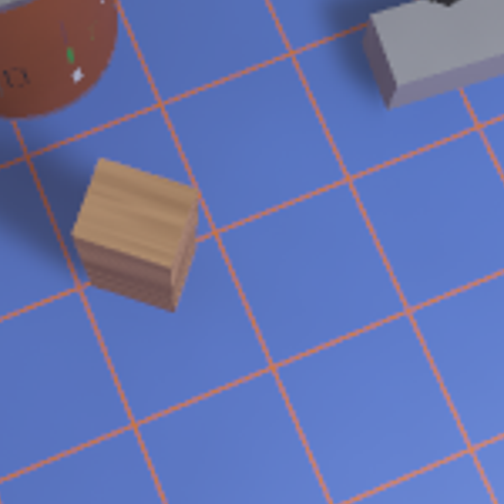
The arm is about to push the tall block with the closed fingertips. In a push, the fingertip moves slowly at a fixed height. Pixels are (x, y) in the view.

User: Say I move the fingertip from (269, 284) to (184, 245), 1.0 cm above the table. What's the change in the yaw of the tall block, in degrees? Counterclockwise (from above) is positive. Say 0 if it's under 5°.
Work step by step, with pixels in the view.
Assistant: In the view, it goes mostly left.
The center of mass is at (140, 241). Projected to the push's height, it's at (143, 260).
The push's line passes above the center of mass.
Pushing left, above the center of mass, turns it counterclockwise.
Answer: 37
